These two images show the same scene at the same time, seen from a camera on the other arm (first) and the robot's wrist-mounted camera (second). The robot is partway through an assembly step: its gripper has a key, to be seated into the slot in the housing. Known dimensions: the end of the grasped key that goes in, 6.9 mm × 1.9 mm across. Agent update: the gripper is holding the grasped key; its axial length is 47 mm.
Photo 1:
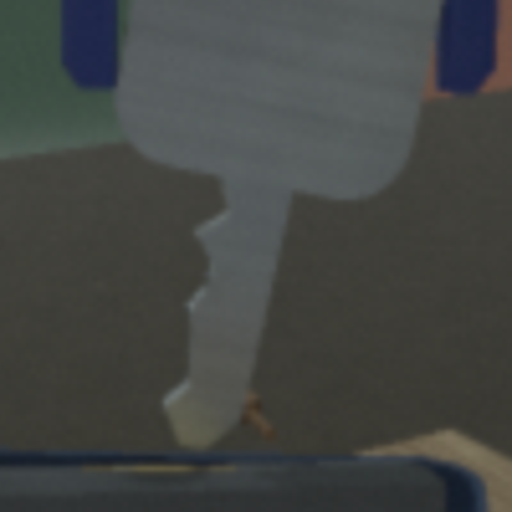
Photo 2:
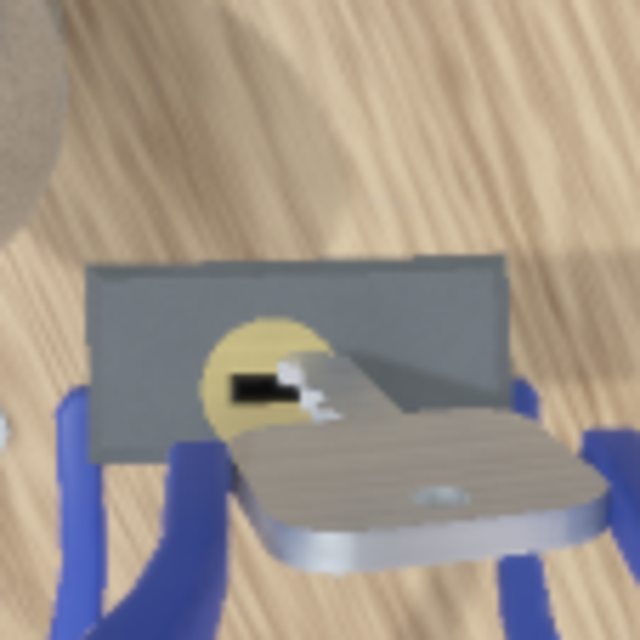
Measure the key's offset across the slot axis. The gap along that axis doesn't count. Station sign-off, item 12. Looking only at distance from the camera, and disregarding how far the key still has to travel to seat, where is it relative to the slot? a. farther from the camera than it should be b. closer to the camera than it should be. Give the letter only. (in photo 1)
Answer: a

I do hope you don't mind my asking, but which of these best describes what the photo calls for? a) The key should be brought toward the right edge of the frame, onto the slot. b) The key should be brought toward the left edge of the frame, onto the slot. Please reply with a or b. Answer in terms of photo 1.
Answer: b

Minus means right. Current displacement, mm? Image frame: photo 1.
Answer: -2.6 mm

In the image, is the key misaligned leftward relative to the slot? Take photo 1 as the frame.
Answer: No

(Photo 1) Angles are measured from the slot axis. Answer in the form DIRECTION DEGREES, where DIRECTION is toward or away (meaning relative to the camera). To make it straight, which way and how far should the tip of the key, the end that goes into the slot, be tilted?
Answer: toward 17

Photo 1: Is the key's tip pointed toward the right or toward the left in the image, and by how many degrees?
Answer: Toward the left, 13°
